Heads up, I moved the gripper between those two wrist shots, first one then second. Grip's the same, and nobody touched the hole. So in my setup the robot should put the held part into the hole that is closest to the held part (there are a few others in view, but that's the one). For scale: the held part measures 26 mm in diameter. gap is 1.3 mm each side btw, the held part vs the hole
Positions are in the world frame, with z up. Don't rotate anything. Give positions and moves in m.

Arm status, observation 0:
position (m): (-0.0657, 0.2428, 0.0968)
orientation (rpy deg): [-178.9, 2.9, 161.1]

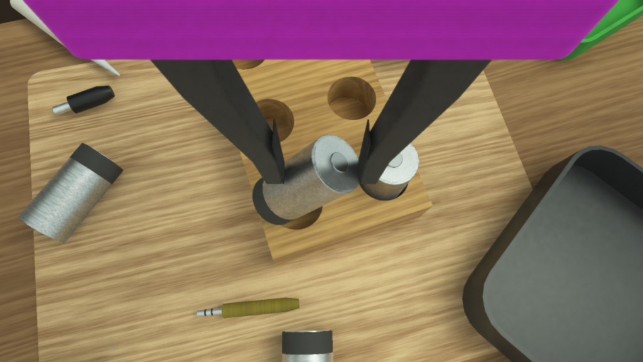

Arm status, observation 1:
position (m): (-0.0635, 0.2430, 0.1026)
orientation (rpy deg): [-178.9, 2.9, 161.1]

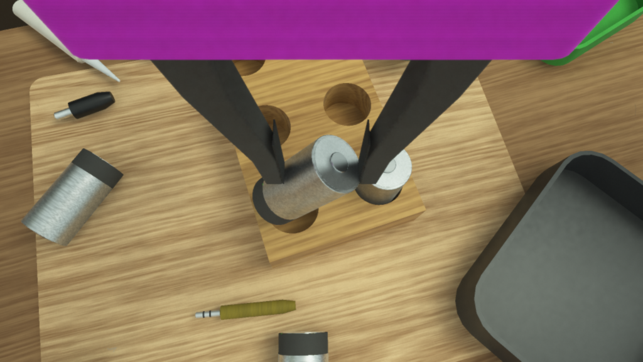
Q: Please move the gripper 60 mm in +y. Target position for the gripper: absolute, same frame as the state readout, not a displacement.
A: (-0.0635, 0.3030, 0.1026)

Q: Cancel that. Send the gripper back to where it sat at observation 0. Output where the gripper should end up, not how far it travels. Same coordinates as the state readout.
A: (-0.0657, 0.2428, 0.0968)
